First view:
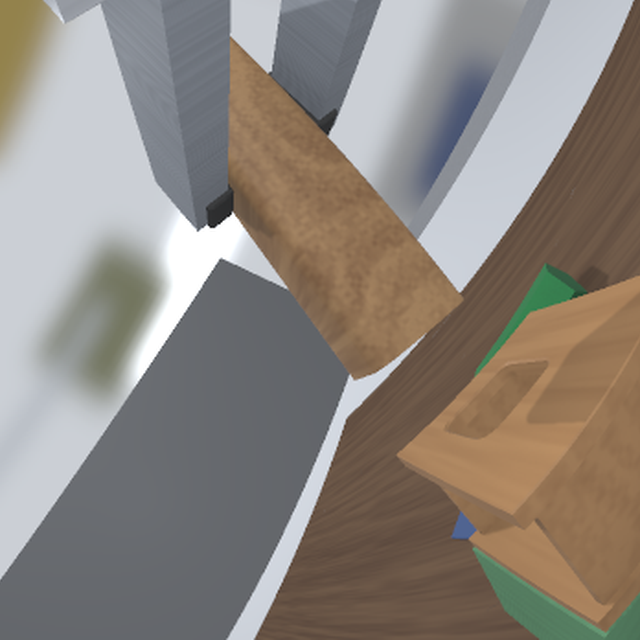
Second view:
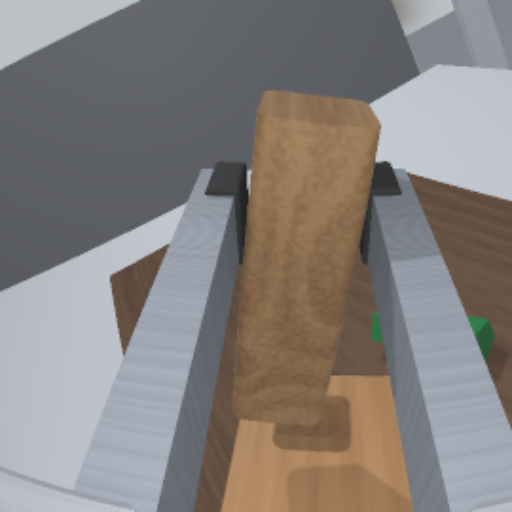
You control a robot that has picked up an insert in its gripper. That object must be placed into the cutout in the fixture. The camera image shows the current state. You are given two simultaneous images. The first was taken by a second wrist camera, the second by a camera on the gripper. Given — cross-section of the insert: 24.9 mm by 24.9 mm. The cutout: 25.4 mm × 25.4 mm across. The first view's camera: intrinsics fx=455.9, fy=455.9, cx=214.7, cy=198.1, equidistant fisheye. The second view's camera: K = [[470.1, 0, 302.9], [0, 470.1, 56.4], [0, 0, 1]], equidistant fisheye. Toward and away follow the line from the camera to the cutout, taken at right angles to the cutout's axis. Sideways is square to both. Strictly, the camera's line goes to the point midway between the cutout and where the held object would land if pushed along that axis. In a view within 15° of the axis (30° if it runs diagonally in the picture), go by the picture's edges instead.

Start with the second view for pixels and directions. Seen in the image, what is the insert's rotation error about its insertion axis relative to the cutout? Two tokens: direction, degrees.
anticlockwise 3
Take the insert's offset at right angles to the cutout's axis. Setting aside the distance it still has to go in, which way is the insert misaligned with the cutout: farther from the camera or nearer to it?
Nearer
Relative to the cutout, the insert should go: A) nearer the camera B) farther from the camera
B
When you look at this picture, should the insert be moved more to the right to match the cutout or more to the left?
right
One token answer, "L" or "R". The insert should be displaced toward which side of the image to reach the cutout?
R
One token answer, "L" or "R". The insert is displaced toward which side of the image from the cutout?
L
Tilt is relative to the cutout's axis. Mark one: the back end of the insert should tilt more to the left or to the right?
left
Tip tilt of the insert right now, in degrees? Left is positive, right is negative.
+5°
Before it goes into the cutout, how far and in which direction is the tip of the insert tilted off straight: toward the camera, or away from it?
4° toward the camera
